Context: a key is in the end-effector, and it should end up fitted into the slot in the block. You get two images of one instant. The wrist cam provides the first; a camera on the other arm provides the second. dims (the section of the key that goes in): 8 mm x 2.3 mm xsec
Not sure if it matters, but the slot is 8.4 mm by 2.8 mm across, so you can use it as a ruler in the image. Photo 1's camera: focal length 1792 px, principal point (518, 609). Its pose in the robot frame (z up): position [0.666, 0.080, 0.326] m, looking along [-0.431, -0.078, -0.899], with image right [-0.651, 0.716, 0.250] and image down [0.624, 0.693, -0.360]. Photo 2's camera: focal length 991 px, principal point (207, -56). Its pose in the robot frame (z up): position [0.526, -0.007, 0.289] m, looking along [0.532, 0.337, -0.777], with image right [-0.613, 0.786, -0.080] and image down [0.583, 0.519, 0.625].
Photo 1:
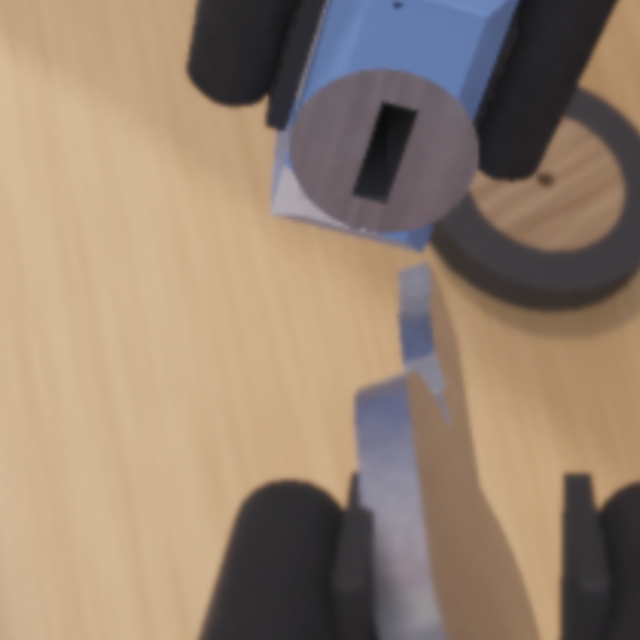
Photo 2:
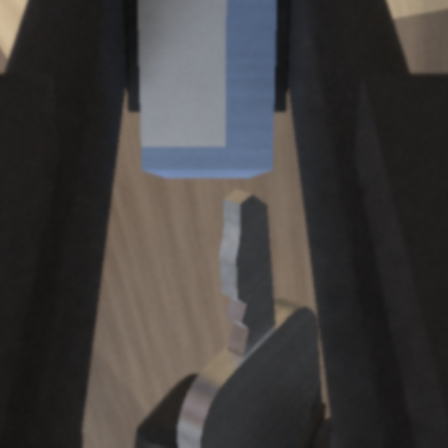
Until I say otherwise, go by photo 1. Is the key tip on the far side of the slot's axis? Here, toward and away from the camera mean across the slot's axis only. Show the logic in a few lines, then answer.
Photo 1: tip at (419, 278), slot at (384, 153)
Photo 2: tip at (237, 196), slot at (210, 116)
Let g be the gap along the axis, d the offset away from photo 1's camera, and s the offset to the right in photo 1
s ≈ 2.4 mm
In photo 1 it looks 8.5 mm out along the axis: 0.54 g + 0.84 d - 0.01 s = 8.5
In photo 2 it looks 9.0 mm out along the axis: 0.89 g - 0.44 d + 0.13 s = 9.0
Solving: g = 11.2 mm, d = 2.9 mm
Final answer: yes
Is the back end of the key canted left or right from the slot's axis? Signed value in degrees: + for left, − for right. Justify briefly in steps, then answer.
Tip at (419, 278)
30 mm back along its center line: (463, 592)
If it were straight, that would be at (425, 585)
The difference has a component of 38.3 px right
At about 16.77 px/mm, that's 38.3 / 16.77 = 2.3 mm
Its back end leans asin(2.3 / 30) = 4° that way, so its tip points left
Final answer: -4
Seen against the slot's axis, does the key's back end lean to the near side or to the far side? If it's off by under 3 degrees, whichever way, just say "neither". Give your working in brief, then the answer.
Tip at (419, 278)
30 mm back along its center line: (463, 592)
If it were straight, that would be at (425, 585)
The difference has a component of 8.6 px to the far side
At about 11.54 px/mm, that's 8.6 / 11.54 = 0.7 mm
Its back end leans asin(0.7 / 30) = 1° that way, so its tip points to the near side
Final answer: neither
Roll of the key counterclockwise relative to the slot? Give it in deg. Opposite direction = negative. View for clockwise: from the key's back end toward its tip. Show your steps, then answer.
Across its tip, its midline runs from (403, 284) to (434, 273)
Matched to the slot, that would run from (403, 275) to (434, 281)
So it's rolled about 38° counterclockwise
Final answer: 38
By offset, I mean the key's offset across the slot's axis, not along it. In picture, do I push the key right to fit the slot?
No
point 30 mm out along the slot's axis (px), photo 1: (383, 423)
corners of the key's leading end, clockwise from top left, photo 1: (397, 271), (428, 261), (440, 285), (410, 296)
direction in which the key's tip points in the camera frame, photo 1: [-0.12, -0.75, 0.65]
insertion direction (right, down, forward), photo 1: [-0.05, -0.73, 0.68]
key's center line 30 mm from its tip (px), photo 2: (254, 406)
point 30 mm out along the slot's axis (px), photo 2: (209, 343)
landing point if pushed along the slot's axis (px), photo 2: (238, 107)
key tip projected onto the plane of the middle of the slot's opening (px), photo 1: (417, 187)
